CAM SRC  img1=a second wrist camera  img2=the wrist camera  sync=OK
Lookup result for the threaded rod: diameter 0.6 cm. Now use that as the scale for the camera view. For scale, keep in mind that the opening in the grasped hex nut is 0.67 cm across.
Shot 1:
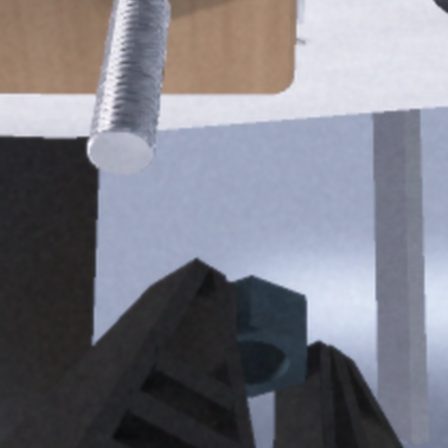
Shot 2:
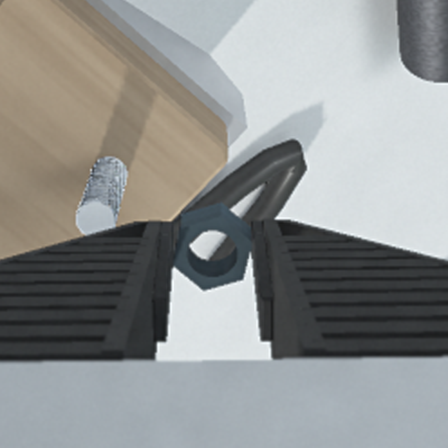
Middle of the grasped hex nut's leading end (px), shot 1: (251, 310)
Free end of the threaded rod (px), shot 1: (120, 153)
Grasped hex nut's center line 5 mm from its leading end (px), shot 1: (249, 362)
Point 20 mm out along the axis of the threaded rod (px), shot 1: (90, 361)
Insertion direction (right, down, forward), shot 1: [-0.02, -0.60, 0.80]
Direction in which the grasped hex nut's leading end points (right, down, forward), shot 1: [0.01, -0.61, 0.79]
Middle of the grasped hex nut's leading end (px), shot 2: (212, 238)
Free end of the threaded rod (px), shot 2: (95, 220)
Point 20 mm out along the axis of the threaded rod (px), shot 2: (78, 280)
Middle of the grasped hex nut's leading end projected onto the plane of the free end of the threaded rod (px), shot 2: (212, 217)
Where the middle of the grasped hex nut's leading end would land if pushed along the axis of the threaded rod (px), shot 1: (251, 242)
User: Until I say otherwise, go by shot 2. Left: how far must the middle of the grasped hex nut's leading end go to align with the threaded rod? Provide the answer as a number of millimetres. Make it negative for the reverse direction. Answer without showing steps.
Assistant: 16
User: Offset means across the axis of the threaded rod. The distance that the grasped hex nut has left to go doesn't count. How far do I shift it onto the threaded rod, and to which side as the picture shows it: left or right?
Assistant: 16 mm to the left
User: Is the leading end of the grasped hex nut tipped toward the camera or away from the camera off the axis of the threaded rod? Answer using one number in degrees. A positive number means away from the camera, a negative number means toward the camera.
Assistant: -1
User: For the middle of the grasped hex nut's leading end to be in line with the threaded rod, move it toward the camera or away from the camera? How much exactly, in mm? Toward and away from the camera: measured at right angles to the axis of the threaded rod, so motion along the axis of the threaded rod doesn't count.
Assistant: 3 mm away
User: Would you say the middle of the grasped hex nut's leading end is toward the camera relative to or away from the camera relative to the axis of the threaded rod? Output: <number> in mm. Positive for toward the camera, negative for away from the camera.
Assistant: 3
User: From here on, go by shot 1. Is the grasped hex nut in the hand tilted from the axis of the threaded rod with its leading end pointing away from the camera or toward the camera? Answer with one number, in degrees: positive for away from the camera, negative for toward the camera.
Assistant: 0
